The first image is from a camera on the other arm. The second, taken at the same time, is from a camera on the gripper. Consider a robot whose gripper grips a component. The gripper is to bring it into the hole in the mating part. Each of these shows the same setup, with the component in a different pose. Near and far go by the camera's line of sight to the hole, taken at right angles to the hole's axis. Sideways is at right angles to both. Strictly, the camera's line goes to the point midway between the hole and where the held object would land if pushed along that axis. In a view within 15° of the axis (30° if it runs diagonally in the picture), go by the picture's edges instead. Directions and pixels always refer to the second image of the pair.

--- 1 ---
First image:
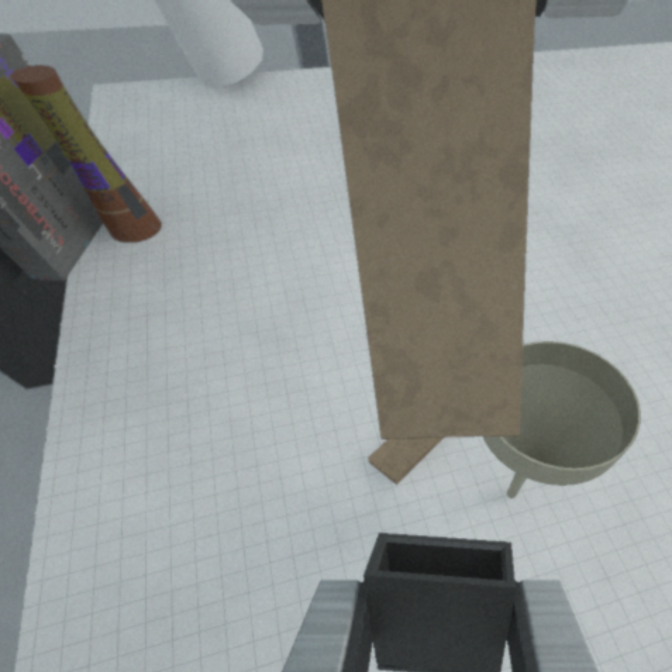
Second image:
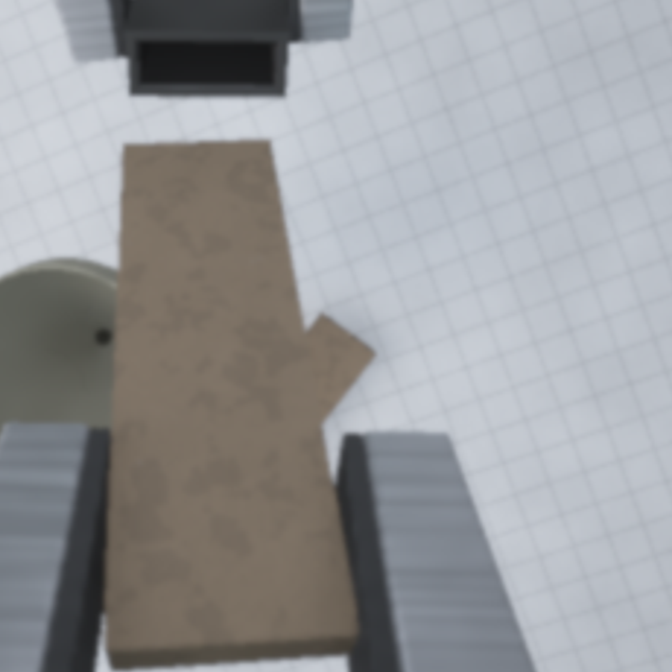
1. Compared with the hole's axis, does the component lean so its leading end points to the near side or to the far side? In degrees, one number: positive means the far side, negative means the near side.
-6.9
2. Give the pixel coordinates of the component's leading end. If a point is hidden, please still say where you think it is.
[197, 156]
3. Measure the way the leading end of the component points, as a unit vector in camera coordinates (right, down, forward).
[-0.06, -0.71, 0.70]

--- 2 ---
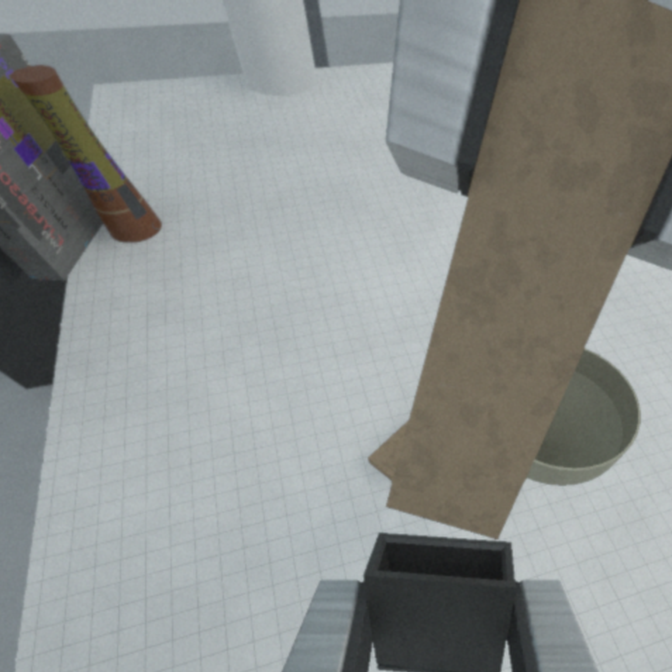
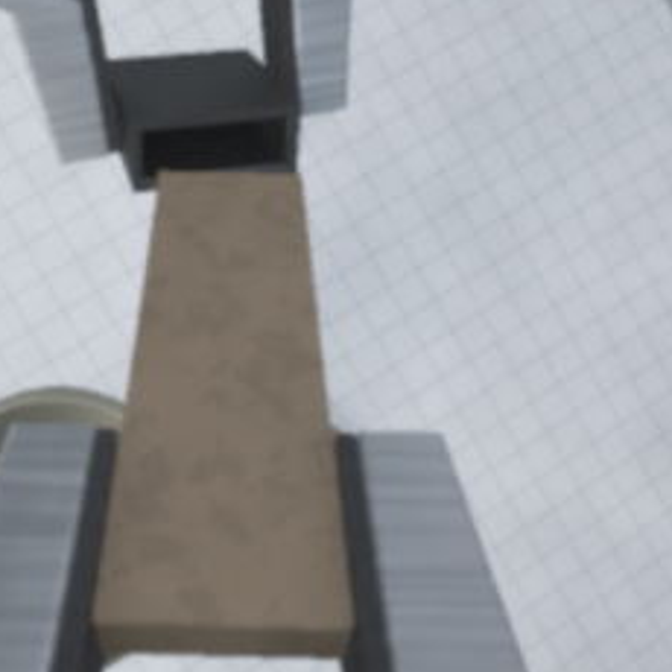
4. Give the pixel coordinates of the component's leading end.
[230, 188]
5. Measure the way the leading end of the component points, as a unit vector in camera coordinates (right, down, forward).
[0.02, -0.61, 0.79]

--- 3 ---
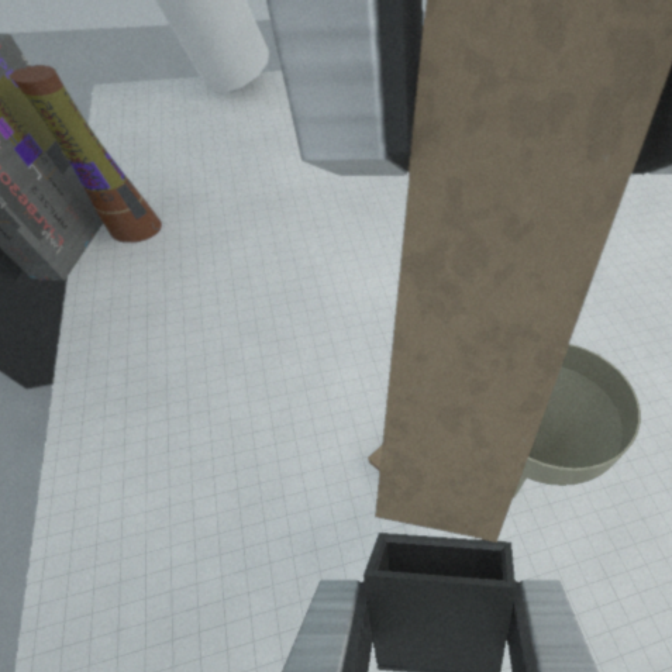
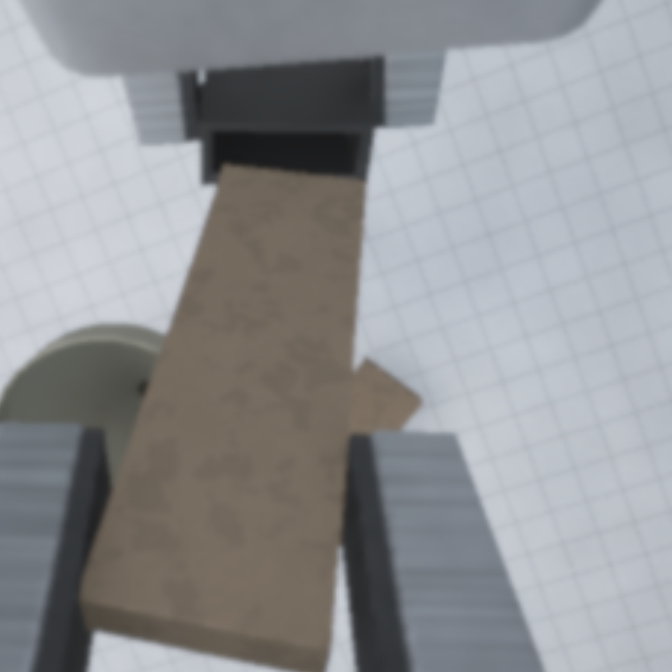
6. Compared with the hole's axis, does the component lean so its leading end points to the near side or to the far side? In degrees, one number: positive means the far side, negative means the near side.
2.2
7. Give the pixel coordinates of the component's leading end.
[293, 188]
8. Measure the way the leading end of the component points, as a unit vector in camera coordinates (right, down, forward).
[0.19, -0.61, 0.77]

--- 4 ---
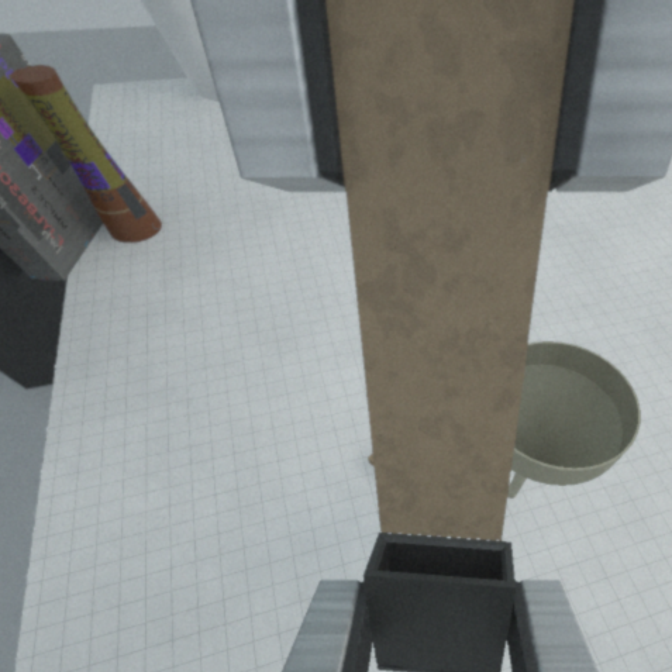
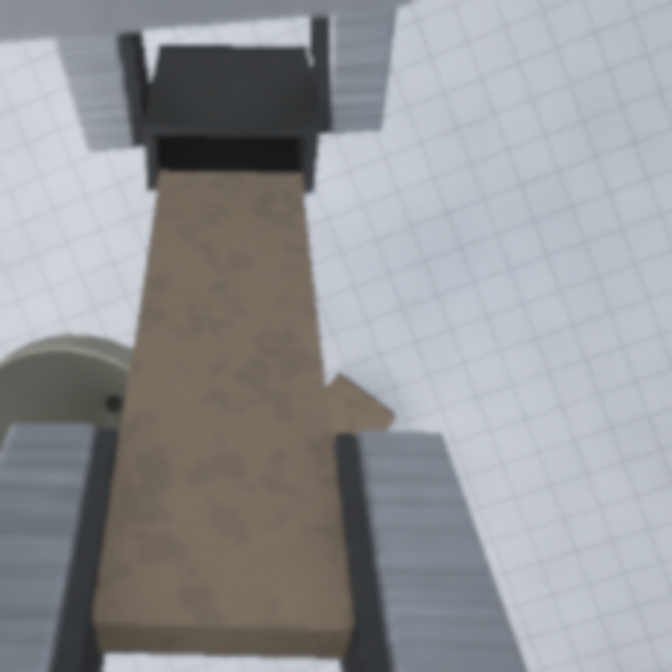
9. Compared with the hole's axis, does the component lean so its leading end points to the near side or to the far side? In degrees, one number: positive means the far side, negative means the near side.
0.0
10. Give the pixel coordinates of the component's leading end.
[230, 188]
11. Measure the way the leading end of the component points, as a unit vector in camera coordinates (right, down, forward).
[0.02, -0.61, 0.79]

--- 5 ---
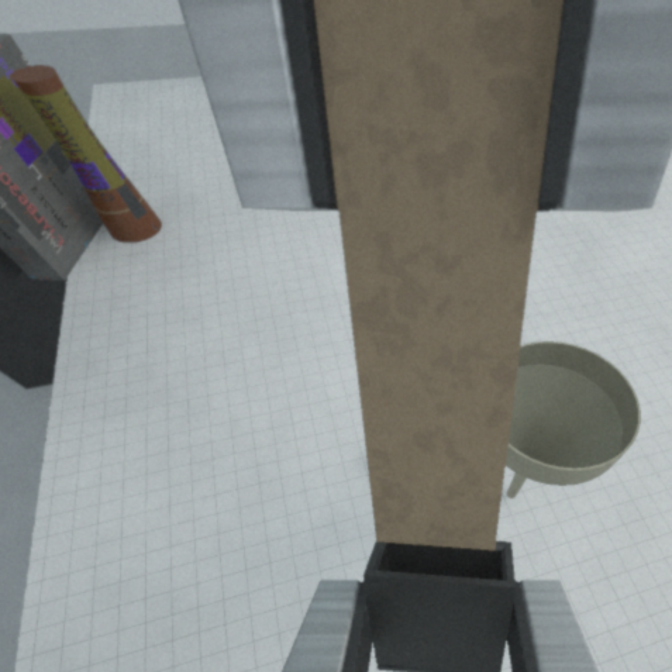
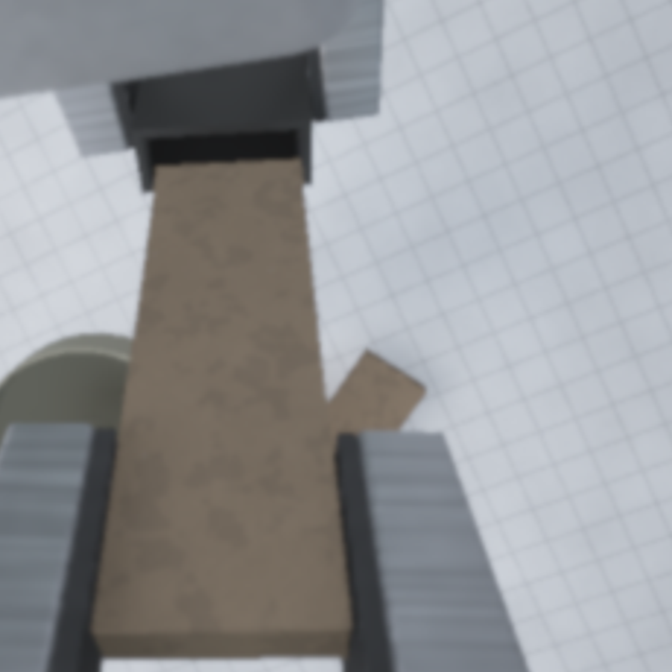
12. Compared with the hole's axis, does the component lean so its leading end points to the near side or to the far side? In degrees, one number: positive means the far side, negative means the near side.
0.4
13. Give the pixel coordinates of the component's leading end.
[229, 178]
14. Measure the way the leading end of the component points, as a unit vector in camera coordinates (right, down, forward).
[0.02, -0.64, 0.77]

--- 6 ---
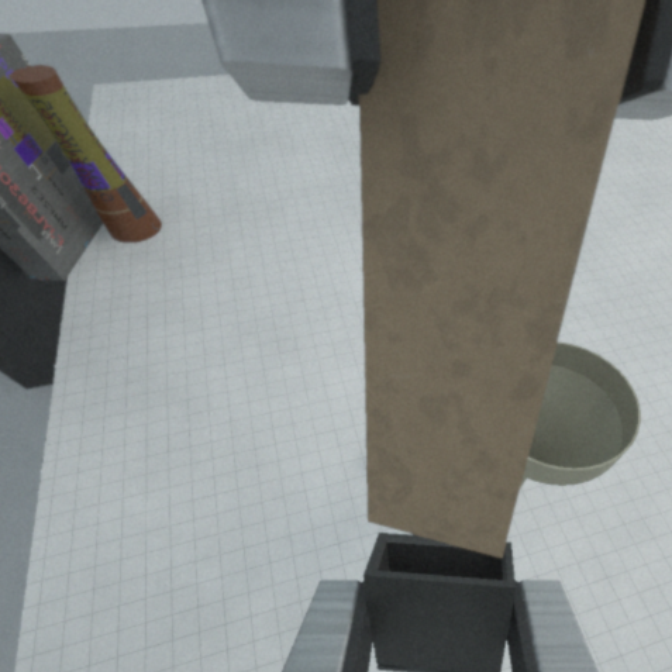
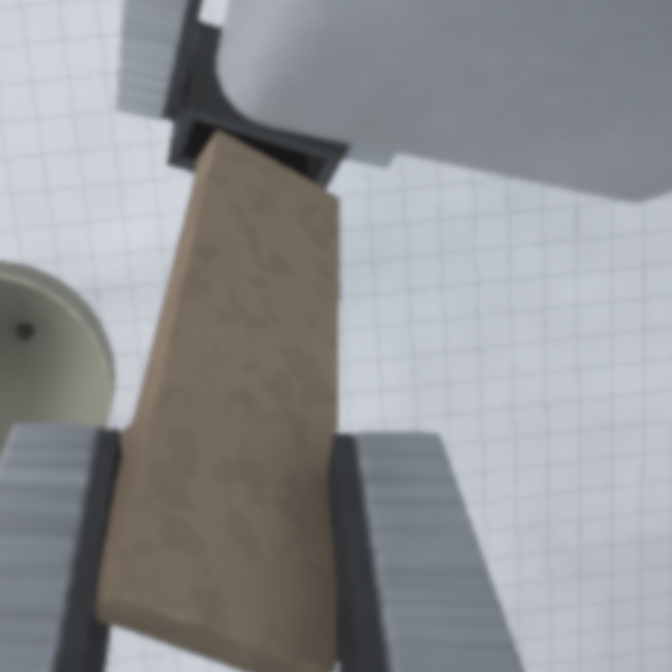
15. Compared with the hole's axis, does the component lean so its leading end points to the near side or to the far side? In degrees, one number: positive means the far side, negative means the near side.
1.6
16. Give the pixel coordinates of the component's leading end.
[270, 177]
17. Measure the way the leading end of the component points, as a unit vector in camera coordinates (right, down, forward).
[0.13, -0.65, 0.75]
